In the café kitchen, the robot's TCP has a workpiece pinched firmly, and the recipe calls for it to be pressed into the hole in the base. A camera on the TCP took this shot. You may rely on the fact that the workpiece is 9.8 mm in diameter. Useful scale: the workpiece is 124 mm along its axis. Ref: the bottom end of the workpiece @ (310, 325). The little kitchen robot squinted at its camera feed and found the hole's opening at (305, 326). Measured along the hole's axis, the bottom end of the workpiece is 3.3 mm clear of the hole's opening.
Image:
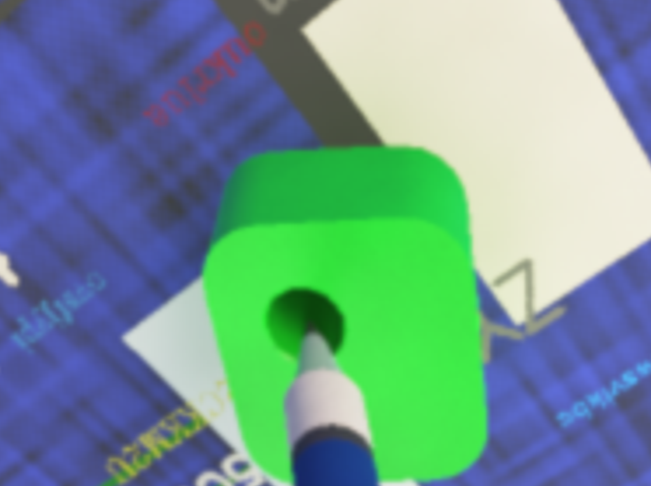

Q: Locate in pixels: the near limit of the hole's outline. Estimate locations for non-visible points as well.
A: (309, 290)
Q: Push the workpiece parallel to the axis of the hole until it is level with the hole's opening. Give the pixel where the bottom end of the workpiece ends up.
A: (311, 314)
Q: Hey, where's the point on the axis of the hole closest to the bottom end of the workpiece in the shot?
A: (303, 338)
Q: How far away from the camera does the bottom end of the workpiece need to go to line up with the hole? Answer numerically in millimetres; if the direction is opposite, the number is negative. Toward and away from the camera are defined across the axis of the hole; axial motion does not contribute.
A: 2
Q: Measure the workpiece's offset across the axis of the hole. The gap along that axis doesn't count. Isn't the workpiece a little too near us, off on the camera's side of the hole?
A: Yes
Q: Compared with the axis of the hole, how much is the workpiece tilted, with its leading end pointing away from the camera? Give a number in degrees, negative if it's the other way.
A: 4
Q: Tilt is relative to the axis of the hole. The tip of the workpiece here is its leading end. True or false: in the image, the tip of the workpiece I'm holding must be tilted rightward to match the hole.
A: True
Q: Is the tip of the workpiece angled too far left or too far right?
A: Too far left
